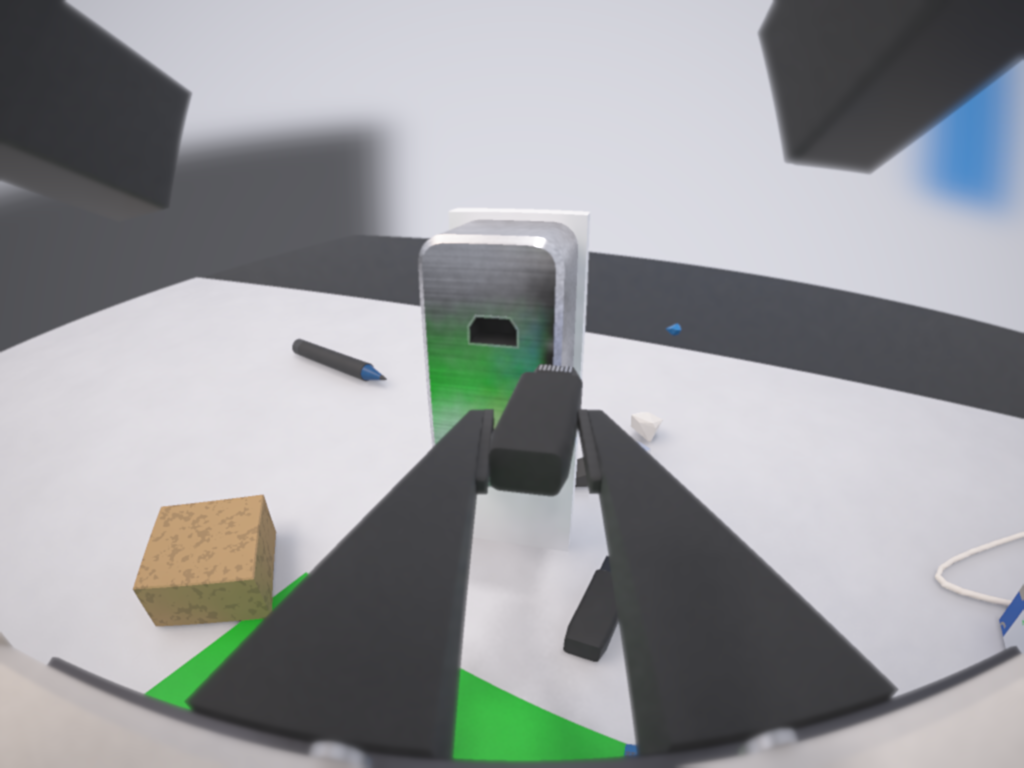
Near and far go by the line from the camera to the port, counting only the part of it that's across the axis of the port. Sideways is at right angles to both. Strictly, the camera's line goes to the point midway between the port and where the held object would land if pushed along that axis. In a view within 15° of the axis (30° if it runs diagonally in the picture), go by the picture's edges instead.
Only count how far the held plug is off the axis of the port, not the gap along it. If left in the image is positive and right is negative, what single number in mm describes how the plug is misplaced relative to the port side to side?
-21.4 mm

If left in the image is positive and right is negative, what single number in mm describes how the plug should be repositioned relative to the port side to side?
+21.4 mm

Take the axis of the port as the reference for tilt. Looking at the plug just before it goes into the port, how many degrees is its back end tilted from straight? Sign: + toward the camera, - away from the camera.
+2.8°

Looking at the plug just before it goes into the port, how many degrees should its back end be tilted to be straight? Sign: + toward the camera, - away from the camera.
-2.8°
